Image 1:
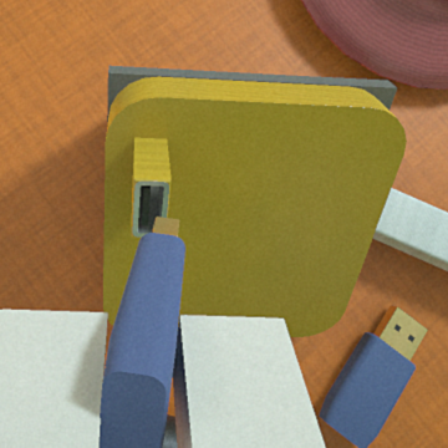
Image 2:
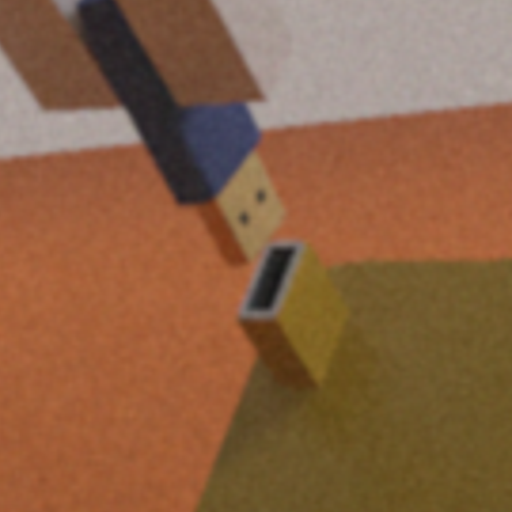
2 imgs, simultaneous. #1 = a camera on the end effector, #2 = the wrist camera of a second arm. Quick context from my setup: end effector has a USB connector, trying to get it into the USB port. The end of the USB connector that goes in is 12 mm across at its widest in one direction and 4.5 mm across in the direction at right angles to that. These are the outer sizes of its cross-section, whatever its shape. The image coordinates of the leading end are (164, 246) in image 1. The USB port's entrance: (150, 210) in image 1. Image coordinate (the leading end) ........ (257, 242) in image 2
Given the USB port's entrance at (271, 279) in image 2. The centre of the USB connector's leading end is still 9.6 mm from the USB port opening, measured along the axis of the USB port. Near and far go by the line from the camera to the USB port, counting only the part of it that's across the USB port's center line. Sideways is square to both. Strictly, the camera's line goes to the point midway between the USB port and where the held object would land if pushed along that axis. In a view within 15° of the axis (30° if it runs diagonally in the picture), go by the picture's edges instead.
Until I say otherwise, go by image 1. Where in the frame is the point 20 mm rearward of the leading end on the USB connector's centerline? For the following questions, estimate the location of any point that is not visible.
(153, 307)
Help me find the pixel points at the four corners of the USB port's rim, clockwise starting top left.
(140, 185), (164, 186), (160, 233), (137, 233)
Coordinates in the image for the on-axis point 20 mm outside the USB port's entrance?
(153, 282)
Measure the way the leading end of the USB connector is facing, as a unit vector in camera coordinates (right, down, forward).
[0.09, -0.26, 0.96]
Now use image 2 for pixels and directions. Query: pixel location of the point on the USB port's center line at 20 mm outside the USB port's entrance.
(215, 187)
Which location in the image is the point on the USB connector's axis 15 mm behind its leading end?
(211, 153)
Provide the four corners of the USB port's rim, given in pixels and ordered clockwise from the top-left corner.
(270, 246), (297, 246), (271, 311), (244, 311)
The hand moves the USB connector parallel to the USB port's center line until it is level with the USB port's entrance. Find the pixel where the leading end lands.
(283, 284)
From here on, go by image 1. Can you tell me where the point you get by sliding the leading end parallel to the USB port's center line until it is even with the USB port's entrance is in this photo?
(162, 215)
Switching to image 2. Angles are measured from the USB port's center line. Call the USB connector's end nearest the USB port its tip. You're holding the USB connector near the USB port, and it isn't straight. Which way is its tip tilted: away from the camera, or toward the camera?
toward
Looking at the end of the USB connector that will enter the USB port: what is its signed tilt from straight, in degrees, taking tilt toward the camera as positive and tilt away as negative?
16°
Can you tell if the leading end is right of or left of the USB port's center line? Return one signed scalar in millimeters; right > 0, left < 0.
1
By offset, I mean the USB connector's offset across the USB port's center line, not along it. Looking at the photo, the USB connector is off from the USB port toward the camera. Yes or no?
Yes
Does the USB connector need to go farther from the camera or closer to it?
Farther from the camera, by 3 mm.
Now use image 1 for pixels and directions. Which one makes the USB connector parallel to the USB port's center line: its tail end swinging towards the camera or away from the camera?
away
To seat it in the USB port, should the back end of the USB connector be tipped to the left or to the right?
right
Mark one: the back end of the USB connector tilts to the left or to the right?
left
